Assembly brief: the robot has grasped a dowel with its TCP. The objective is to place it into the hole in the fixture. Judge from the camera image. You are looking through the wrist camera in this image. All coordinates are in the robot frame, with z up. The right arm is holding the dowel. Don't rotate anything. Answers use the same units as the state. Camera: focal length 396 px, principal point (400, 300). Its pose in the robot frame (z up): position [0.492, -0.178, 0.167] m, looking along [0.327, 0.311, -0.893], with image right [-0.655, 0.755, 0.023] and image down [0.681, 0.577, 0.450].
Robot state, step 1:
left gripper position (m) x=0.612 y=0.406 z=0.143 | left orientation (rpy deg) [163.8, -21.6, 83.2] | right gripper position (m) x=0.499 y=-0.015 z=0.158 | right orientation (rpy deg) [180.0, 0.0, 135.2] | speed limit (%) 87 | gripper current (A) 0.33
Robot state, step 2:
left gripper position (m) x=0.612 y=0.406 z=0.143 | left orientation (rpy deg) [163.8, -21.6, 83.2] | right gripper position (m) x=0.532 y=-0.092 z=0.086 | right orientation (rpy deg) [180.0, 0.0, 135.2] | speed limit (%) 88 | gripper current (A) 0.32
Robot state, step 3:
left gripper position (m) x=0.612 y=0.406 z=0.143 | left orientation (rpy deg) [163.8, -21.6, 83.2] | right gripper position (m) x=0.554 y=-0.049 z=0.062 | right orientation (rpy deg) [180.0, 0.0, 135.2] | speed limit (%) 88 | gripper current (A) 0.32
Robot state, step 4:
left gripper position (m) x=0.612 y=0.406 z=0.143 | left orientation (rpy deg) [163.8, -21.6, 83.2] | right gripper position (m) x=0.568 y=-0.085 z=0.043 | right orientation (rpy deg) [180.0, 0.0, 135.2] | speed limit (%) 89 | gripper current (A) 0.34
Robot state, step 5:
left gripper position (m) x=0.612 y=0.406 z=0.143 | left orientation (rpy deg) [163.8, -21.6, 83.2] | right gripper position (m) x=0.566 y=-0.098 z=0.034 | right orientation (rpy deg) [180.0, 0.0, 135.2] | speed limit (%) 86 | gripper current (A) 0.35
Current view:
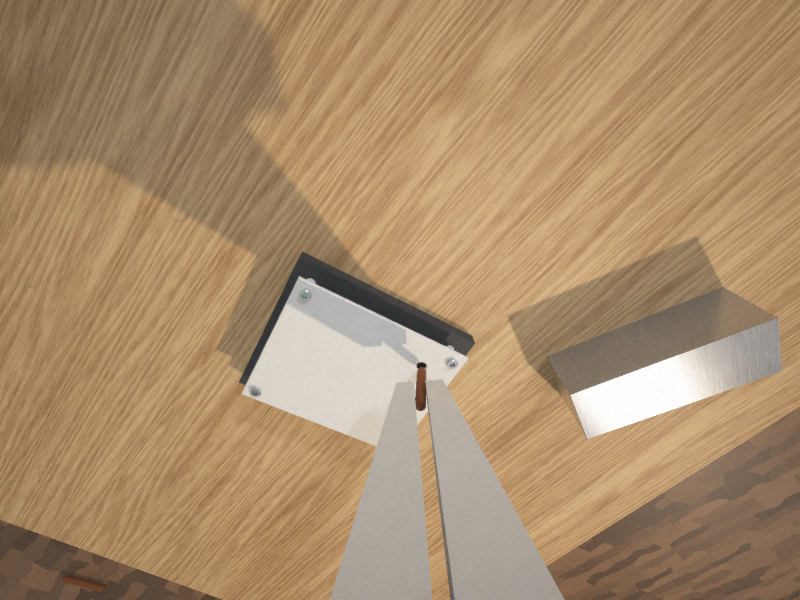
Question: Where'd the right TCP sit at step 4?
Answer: x=0.568 y=-0.085 z=0.043
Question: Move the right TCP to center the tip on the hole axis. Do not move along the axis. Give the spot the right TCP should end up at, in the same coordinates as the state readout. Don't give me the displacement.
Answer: x=0.566 y=-0.098 z=0.034
